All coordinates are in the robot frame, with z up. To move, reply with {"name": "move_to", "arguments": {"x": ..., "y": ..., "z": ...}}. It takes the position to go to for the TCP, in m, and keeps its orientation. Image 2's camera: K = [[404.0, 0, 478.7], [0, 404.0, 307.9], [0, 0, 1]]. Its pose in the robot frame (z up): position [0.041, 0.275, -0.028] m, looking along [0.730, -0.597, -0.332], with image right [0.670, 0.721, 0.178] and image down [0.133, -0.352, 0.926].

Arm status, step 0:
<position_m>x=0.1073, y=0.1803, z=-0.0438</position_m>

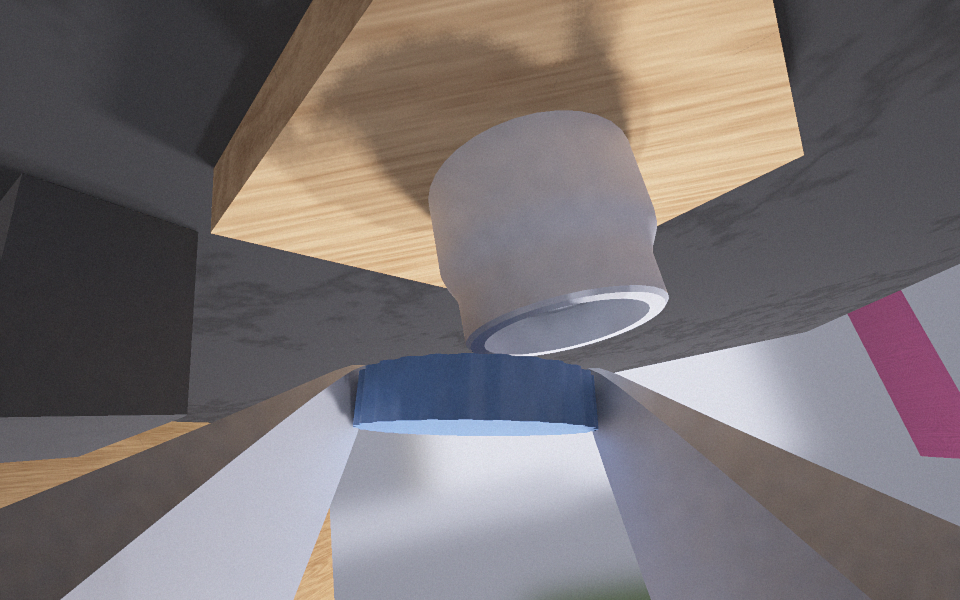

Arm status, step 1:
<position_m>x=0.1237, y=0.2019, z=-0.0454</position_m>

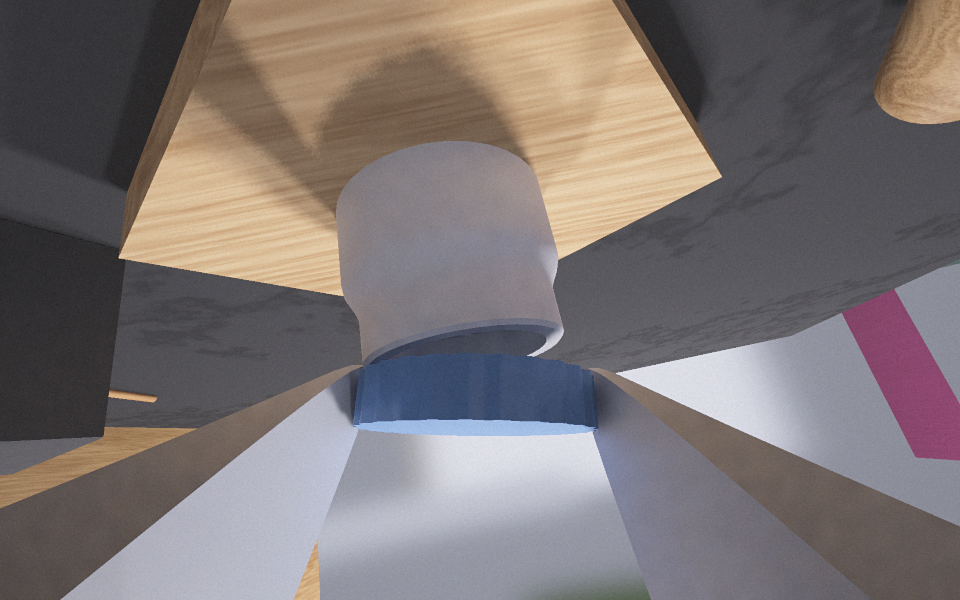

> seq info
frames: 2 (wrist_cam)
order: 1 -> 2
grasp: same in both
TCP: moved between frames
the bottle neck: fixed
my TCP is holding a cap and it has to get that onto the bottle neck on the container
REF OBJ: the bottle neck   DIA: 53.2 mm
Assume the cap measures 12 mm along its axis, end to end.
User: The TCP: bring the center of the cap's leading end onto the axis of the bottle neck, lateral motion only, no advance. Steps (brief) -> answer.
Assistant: Now at x=0.1237, y=0.2019, z=-0.0454
Move by x=-0.0006, y=-0.0016, z=0.0000
x: 0.1237 - 0.0006 = 0.1231
y: 0.2019 - 0.0016 = 0.2003
z: -0.0454 + 0.0000 = -0.0454
Final answer: {"name": "move_to", "arguments": {"x": 0.1231, "y": 0.2003, "z": -0.0454}}
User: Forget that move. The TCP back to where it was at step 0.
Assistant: {"name": "move_to", "arguments": {"x": 0.1073, "y": 0.1803, "z": -0.0438}}
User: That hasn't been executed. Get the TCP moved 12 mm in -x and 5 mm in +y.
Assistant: {"name": "move_to", "arguments": {"x": 0.1117, "y": 0.2069, "z": -0.0454}}
